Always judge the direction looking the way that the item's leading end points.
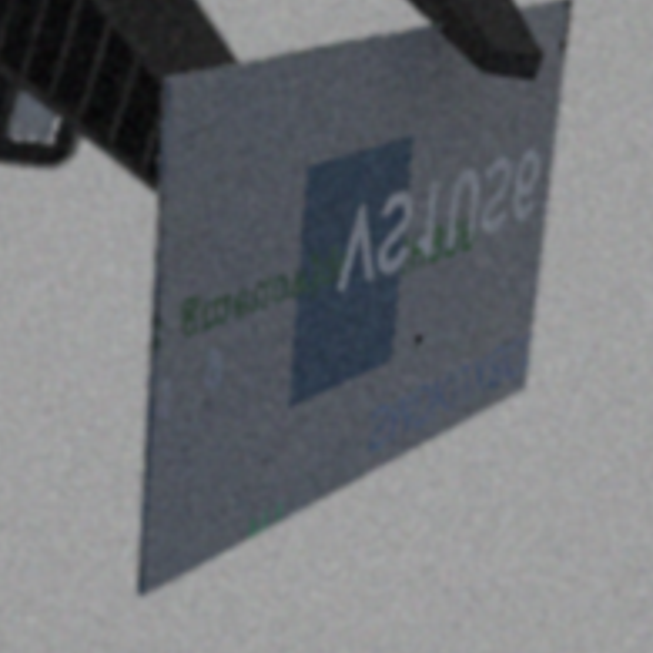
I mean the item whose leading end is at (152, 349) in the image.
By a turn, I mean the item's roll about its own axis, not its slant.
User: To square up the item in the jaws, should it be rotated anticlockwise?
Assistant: yes
